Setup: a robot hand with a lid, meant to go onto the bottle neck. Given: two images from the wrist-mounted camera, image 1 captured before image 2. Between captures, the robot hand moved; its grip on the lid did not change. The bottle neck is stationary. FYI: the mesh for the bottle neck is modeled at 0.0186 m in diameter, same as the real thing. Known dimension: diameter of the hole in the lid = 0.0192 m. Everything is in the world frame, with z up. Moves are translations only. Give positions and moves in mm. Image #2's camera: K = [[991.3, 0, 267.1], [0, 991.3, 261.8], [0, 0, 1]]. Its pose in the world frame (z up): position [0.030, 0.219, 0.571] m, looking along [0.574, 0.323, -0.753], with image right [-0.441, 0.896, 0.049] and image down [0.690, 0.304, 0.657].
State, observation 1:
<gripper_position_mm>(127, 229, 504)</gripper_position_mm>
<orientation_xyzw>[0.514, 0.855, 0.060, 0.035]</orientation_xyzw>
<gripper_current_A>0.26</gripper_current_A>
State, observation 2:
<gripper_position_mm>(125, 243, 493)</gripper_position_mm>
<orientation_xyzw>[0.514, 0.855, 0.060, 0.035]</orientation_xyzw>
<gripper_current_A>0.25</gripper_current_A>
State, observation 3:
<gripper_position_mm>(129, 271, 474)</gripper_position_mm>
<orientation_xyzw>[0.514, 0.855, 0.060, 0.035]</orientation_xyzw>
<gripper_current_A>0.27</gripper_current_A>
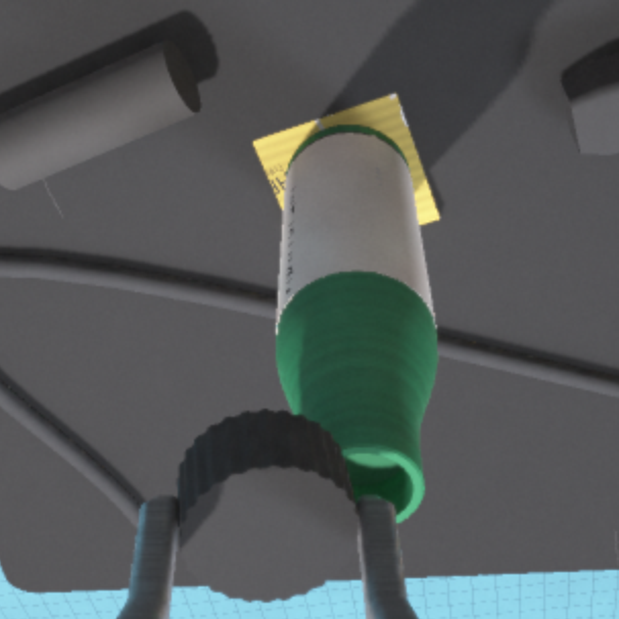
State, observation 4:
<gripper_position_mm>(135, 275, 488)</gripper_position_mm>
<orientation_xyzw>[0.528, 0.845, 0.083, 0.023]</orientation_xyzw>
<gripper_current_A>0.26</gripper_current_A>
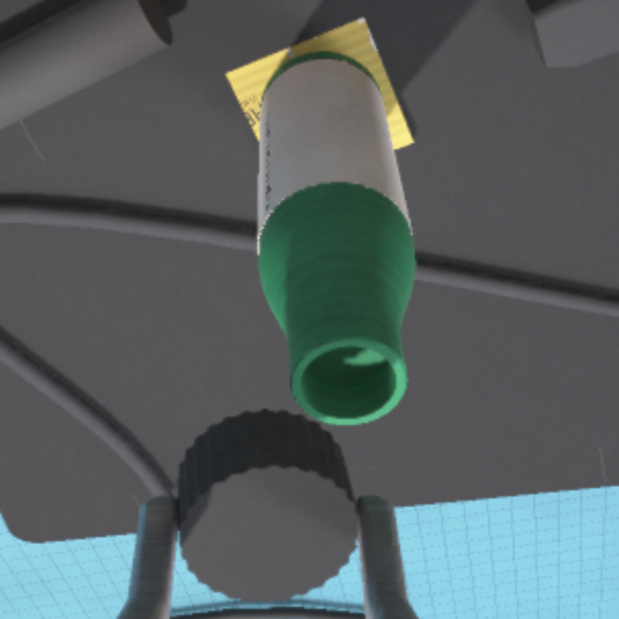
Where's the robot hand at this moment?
(135, 275, 488)
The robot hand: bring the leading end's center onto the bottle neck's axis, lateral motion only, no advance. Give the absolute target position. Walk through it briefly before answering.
Now at (135, 275, 488)
Move by (-10, 10, 0)
x: 135 - 10 = 125
y: 275 + 10 = 285
z: 488 + 0 = 488
Answer: (125, 285, 488)
